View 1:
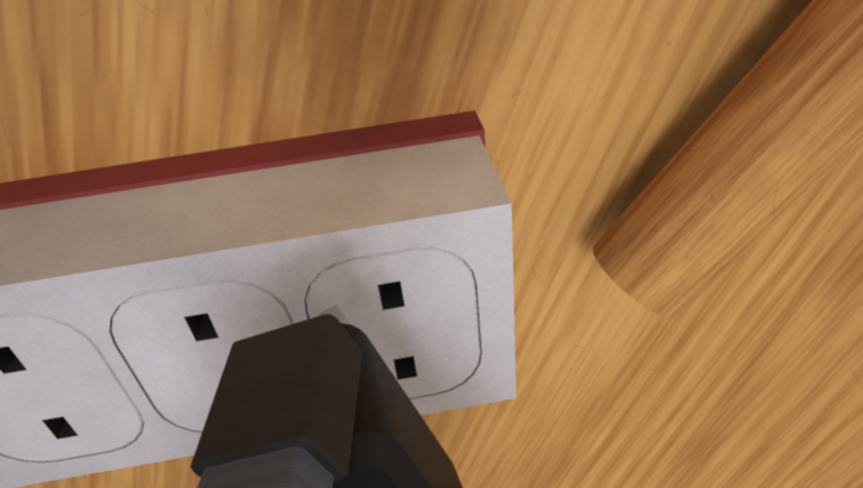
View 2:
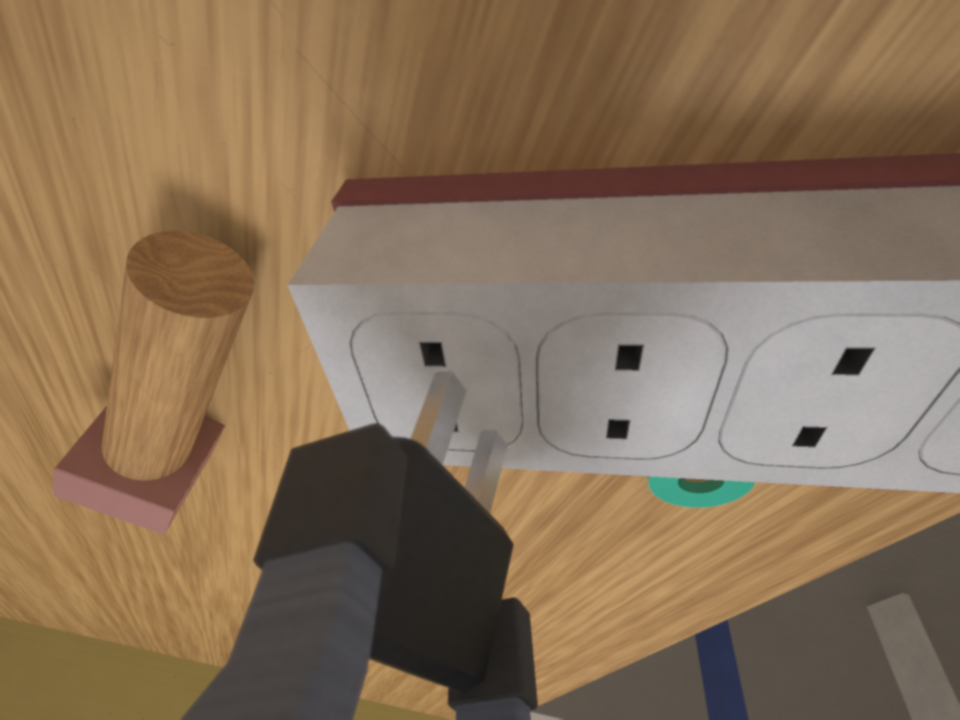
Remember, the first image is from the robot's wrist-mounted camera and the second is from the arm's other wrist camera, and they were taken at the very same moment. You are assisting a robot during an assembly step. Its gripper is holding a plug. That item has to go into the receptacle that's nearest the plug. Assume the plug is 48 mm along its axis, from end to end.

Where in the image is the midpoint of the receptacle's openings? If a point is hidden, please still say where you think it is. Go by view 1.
(398, 333)
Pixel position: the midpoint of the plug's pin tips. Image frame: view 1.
(361, 356)
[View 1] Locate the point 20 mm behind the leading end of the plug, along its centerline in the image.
(379, 421)
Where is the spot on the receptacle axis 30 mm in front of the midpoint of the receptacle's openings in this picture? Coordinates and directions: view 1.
(413, 455)
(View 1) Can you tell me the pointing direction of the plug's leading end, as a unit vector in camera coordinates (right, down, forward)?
[-0.27, -0.40, 0.88]
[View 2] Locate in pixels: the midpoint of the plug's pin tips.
(474, 409)
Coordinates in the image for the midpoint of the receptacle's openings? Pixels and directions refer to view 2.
(440, 390)
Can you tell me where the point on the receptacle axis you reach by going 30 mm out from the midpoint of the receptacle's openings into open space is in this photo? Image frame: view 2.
(411, 515)
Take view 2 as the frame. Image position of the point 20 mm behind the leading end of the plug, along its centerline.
(447, 500)
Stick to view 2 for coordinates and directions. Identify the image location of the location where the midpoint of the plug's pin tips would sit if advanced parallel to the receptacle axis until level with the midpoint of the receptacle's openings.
(477, 392)
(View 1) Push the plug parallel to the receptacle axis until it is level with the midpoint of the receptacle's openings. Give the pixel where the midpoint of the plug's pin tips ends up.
(360, 339)
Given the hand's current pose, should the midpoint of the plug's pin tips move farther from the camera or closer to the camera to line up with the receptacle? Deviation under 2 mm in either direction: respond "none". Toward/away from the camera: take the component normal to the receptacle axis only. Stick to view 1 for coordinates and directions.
none
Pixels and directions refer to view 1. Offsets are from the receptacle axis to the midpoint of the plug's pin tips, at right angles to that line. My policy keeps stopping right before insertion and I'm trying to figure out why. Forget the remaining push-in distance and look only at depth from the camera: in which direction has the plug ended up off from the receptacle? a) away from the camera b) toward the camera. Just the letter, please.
a
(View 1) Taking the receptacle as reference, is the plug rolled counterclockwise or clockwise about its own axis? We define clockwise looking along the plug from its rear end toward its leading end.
counterclockwise
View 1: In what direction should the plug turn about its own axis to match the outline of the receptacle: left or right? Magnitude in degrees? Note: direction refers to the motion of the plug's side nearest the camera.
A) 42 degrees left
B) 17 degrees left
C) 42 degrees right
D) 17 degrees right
D
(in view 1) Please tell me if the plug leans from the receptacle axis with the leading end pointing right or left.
left
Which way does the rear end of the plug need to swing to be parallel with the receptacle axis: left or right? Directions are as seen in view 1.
left
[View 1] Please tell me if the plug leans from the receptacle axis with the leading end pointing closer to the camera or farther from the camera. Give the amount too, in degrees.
11 degrees farther
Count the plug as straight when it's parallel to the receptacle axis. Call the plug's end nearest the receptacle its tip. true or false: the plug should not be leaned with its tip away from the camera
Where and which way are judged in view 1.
true
